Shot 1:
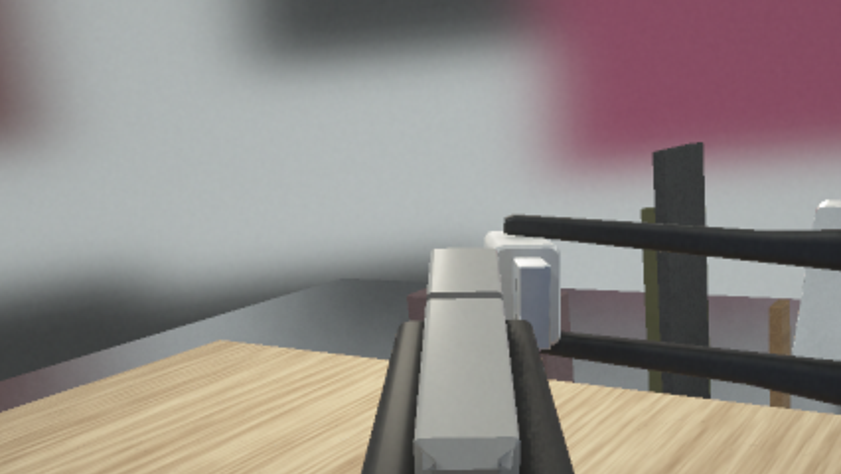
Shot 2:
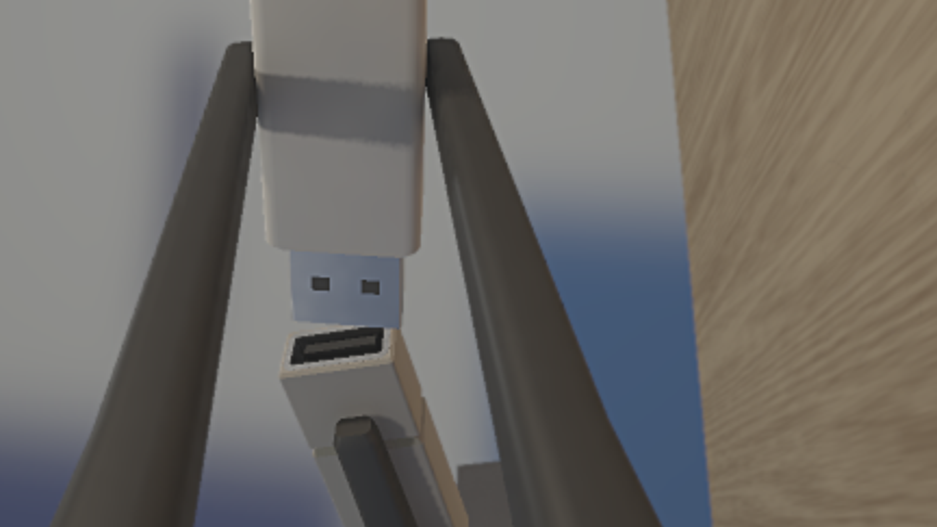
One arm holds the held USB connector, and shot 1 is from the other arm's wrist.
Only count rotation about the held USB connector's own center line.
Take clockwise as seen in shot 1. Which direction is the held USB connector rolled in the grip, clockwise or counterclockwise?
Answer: counterclockwise
